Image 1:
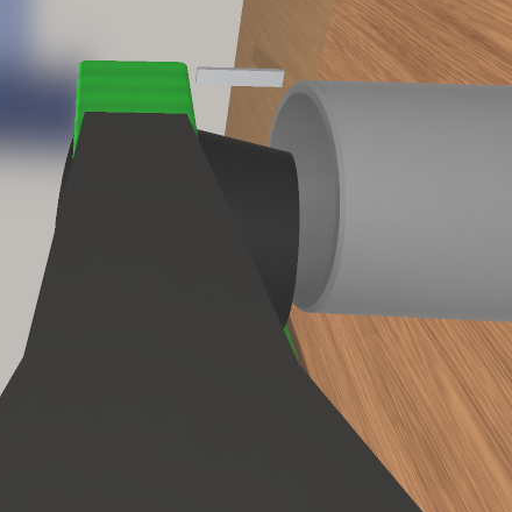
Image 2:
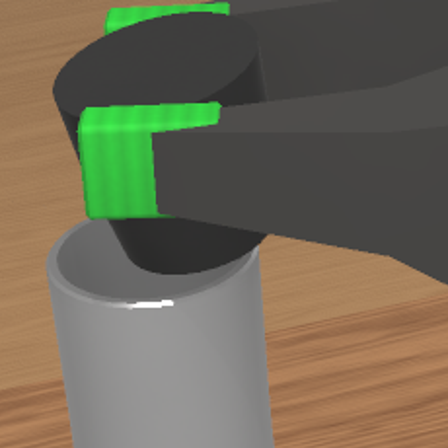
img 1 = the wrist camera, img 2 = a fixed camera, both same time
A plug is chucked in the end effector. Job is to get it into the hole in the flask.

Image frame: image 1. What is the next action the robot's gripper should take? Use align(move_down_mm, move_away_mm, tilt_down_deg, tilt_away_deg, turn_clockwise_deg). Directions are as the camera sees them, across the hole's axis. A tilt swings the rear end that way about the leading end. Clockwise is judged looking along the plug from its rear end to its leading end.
align(-5.1, 3.4, 4, -8, 0)
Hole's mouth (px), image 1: [294, 192]
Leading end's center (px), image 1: [282, 238]
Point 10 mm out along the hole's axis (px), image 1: [207, 189]
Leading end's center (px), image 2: [199, 228]
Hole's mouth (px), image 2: [151, 249]
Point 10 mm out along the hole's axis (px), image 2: [142, 175]
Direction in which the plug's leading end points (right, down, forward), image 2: [0.26, 0.74, 0.62]
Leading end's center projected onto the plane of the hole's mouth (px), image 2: [201, 247]
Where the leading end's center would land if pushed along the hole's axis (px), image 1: [306, 239]
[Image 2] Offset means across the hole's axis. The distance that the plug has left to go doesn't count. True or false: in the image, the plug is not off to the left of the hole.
True
